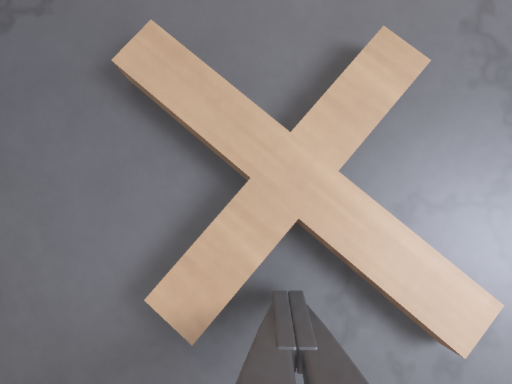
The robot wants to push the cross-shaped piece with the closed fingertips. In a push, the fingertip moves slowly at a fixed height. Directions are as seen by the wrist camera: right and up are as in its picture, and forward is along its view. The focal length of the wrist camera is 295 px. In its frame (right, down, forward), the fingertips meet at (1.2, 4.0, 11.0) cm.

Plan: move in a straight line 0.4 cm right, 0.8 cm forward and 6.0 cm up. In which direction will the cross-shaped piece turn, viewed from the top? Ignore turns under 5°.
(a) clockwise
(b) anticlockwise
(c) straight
c
